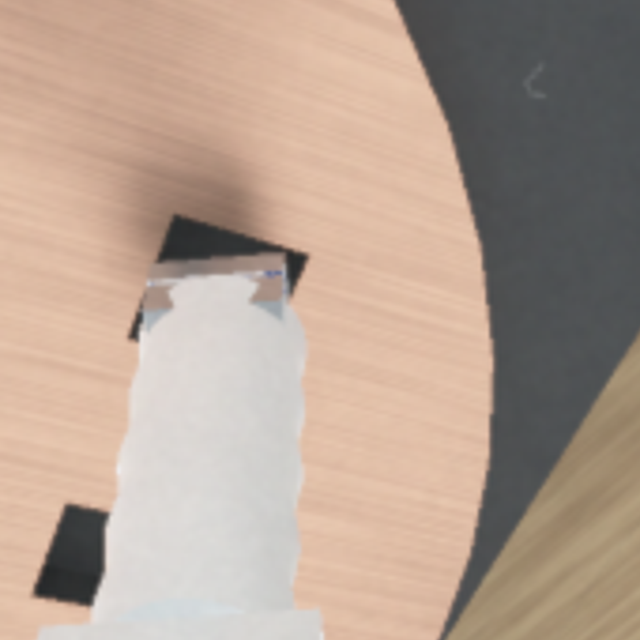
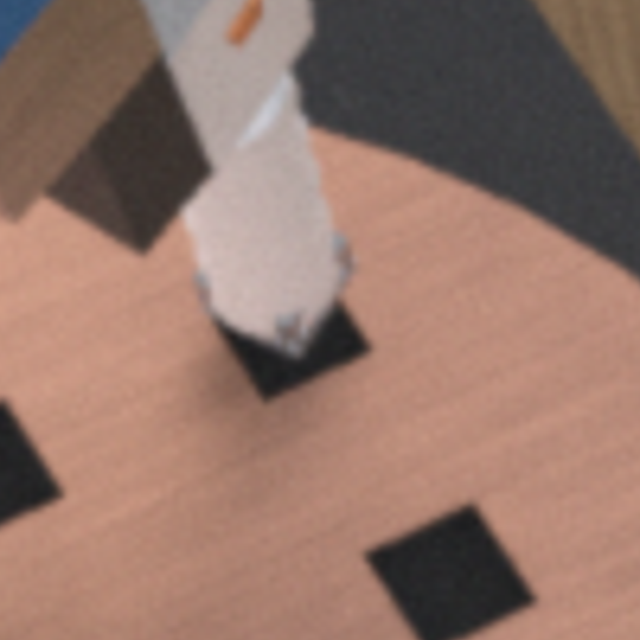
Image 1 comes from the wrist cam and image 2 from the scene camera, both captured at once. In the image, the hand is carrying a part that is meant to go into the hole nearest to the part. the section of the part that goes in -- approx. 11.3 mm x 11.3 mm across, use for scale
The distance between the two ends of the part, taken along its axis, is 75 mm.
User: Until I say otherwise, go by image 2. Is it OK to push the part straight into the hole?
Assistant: No. Tilt the part's tail end 9.7° to the right and 7.0° further from the camera, pivoting on its leading end. Turn it 28.5° clockwise, as seen from its tail end. Shift the part 1.3 mm to the right and 0.9 mm nearer to the camera. Then guide it straight in.
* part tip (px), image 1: (226, 316)
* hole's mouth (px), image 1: (217, 297)
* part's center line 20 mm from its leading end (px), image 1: (213, 446)
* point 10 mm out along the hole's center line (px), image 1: (233, 363)
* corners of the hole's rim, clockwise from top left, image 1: (173, 213), (311, 254), (257, 373), (126, 339)
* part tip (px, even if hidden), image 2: (280, 293)
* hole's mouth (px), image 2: (288, 328)
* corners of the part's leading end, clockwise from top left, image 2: (262, 227), (353, 273), (297, 359), (206, 313)
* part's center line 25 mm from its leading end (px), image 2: (249, 187)
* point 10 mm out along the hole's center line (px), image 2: (294, 278)
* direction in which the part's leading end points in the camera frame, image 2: [0.21, 0.38, 0.90]
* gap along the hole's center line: 5.4 mm
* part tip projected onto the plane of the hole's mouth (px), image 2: (276, 319)
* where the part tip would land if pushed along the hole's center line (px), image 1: (217, 281)

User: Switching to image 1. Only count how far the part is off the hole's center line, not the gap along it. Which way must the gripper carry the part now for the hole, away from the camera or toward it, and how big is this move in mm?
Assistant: Away from the camera, 1.5 mm.

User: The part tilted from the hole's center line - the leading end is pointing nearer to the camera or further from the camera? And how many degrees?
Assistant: 6.7° further

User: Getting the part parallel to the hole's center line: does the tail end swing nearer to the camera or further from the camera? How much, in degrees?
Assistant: 6.7° further
